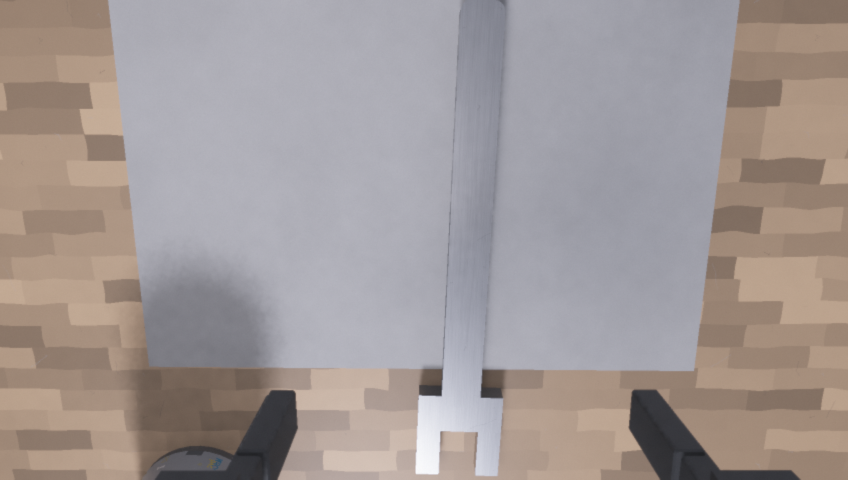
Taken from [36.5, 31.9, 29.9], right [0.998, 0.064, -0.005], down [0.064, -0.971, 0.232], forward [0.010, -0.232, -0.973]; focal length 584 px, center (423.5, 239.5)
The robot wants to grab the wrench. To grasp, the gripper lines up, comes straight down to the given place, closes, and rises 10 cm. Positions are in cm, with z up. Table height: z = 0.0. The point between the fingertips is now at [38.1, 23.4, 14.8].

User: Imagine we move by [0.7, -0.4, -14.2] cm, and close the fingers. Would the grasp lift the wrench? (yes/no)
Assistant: yes

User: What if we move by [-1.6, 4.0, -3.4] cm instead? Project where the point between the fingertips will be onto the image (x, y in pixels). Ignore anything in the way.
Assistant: [418, 242]

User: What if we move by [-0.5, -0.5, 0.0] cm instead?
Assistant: [445, 424]
